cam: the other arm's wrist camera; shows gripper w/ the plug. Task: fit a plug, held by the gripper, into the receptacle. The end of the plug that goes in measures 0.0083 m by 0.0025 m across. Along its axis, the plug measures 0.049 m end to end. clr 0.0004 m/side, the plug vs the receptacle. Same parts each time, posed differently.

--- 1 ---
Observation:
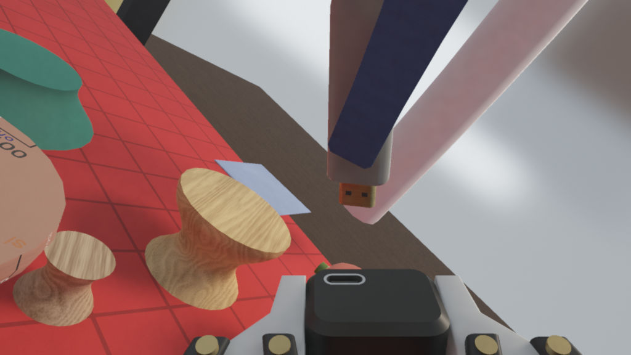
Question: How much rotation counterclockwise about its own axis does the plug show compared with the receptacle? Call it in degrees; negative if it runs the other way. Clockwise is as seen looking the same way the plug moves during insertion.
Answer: -13.1

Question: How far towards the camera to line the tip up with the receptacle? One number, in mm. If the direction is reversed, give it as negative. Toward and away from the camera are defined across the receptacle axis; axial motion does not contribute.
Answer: 0.0

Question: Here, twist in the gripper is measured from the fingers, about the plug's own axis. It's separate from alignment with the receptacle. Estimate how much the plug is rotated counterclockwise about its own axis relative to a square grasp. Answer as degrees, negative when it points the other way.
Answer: 5.2

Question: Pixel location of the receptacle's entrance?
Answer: (344, 279)

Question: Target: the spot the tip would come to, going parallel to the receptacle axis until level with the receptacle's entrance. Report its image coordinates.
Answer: (353, 279)

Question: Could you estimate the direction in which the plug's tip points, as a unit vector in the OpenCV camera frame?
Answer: [0.00, 0.90, 0.43]

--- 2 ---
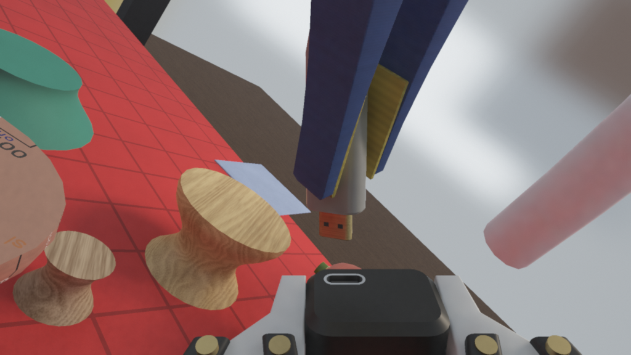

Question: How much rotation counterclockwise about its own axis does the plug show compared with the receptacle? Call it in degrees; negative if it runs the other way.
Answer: -27.7

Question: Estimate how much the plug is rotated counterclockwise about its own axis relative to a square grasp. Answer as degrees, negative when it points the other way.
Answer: 18.9

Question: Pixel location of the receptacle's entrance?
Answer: (344, 279)

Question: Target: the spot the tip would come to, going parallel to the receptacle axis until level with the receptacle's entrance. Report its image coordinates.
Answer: (334, 279)

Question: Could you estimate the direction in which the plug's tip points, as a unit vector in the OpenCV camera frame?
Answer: [0.00, 0.98, 0.20]

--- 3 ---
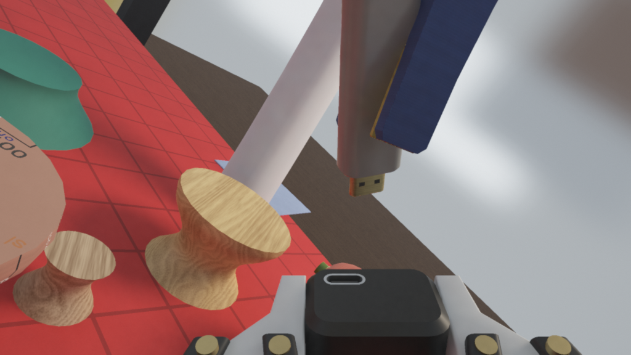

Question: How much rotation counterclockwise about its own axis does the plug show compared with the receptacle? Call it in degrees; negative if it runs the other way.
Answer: 17.6

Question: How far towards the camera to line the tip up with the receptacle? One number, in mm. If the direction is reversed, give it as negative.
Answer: 0.7

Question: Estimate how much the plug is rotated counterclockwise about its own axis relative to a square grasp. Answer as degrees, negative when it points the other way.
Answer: -1.3

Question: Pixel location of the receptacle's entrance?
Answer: (344, 279)

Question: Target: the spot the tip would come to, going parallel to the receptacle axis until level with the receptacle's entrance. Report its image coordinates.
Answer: (362, 278)

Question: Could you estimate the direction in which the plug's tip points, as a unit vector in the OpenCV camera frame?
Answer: [0.00, 0.83, 0.56]

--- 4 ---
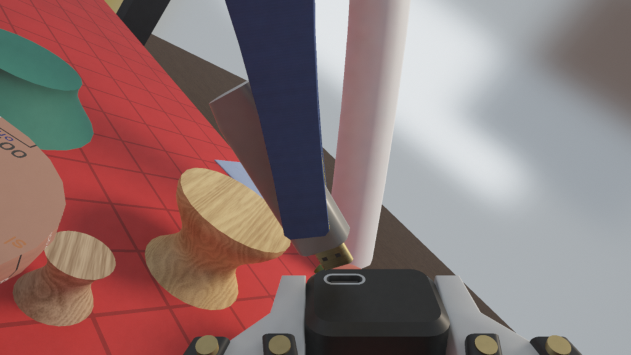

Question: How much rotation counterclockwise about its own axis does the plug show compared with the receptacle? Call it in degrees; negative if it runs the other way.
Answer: -15.2

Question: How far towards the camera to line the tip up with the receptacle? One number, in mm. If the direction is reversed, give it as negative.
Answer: 0.3

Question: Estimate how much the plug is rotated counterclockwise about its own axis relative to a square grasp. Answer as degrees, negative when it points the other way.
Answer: -15.2

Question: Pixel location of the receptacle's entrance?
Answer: (344, 279)

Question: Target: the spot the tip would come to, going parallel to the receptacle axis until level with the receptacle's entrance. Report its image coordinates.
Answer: (338, 278)

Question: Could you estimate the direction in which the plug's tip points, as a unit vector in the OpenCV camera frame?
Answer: [0.48, 0.82, 0.31]

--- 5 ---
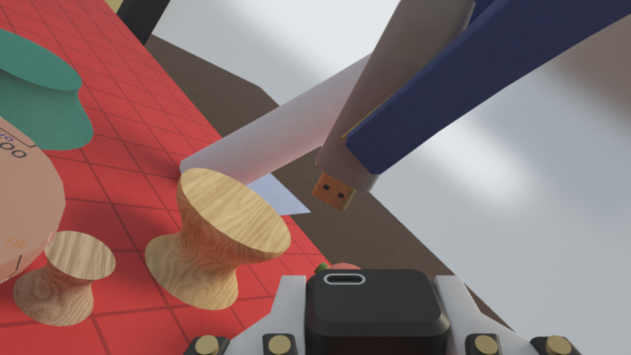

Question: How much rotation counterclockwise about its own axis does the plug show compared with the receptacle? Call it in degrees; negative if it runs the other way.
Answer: -13.3

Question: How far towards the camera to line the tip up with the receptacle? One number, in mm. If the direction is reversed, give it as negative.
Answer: -3.4

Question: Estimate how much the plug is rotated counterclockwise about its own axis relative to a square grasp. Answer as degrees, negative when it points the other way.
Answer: -12.5

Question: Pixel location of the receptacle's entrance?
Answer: (344, 279)

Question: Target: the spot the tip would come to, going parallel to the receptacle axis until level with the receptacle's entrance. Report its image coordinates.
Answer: (326, 286)

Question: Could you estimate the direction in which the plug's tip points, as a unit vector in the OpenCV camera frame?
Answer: [-0.45, 0.82, 0.35]

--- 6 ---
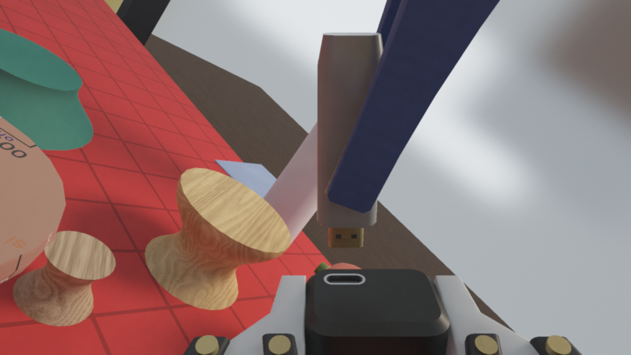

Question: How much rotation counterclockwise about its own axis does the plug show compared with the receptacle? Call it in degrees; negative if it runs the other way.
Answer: 0.0

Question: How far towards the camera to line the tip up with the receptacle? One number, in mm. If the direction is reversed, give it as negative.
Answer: 0.0

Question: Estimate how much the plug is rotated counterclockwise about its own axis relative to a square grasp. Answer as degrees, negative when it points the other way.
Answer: 0.0

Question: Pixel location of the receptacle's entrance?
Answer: (344, 279)

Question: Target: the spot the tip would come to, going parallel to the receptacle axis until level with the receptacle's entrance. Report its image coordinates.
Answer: (344, 279)

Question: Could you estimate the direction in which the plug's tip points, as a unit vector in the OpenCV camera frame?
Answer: [0.00, 0.92, 0.38]

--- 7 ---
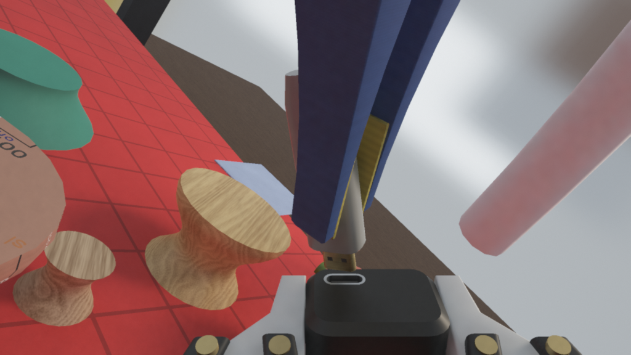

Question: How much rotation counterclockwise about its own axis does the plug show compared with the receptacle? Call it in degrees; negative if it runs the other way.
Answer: -23.2

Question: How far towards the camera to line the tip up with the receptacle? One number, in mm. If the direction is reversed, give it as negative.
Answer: 0.8

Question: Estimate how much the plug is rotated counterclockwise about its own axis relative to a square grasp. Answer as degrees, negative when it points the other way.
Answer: 15.9

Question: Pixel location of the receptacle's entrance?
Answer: (344, 279)

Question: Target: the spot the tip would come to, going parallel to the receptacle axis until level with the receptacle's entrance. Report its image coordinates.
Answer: (340, 277)

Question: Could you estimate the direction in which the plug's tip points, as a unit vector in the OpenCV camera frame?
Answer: [0.14, 0.91, 0.39]
